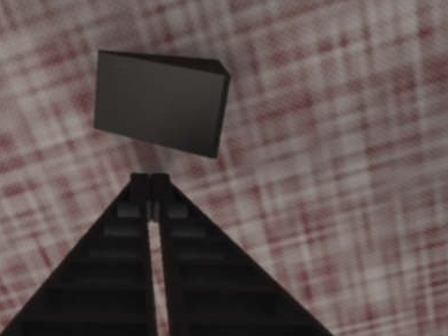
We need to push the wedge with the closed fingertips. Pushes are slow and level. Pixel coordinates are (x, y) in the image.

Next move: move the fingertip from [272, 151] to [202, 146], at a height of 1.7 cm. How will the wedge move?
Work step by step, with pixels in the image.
In the image, it goes mostly left.
The center of mass is at [170, 101]. Projected to the push's height, it's at [173, 110].
The push's line passes below the center of mass.
Pushing left, below the center of mass, turns it clockwise.
Answer: It slides, and turns clockwise by about 20° (seen from above).
